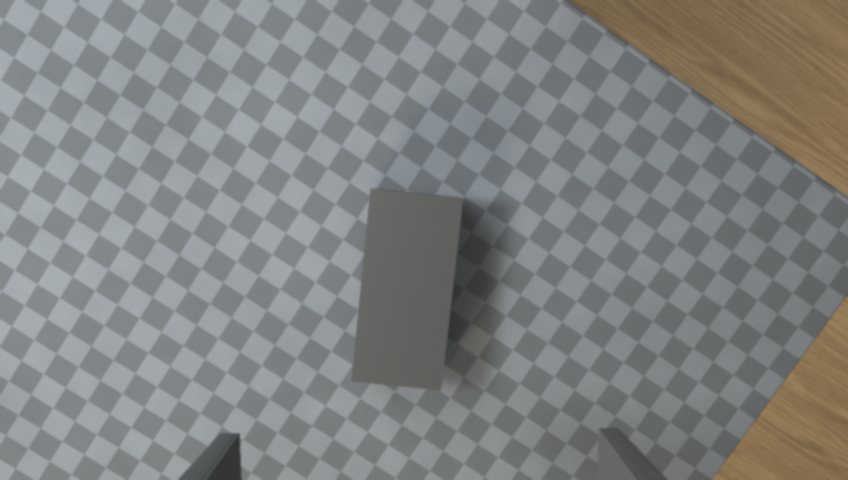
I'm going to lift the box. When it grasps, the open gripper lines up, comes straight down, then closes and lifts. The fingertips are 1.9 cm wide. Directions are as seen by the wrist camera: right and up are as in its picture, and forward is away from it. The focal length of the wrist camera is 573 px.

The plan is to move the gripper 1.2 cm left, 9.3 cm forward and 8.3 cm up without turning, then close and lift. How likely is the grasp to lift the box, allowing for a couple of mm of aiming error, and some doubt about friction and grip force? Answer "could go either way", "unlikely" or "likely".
likely

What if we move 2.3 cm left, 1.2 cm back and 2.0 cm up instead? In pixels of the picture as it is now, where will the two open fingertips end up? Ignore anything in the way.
(143, 410) and (528, 404)

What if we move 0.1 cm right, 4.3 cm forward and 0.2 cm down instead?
(279, 423) and (564, 419)
